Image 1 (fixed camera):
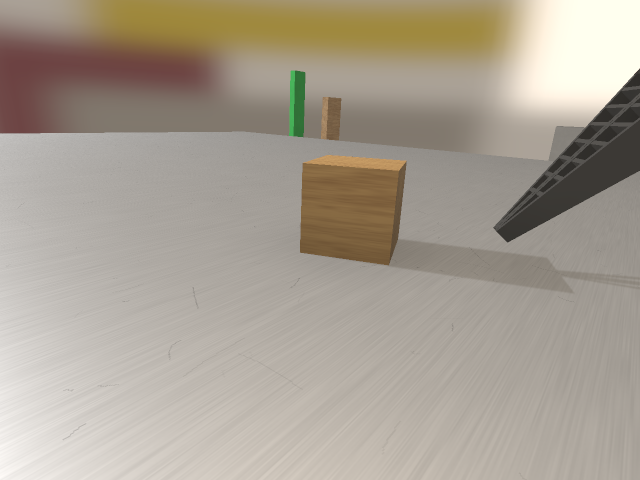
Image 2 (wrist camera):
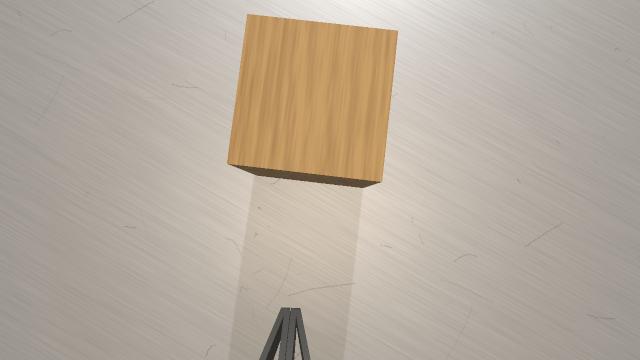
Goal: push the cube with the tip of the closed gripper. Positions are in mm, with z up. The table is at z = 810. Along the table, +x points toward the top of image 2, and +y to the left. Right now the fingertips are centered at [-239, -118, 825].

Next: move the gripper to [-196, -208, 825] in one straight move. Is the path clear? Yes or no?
Yes

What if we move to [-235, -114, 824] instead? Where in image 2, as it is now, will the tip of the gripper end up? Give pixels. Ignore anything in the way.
[279, 303]

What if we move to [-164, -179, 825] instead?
[458, 106]

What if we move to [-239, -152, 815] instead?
[382, 305]
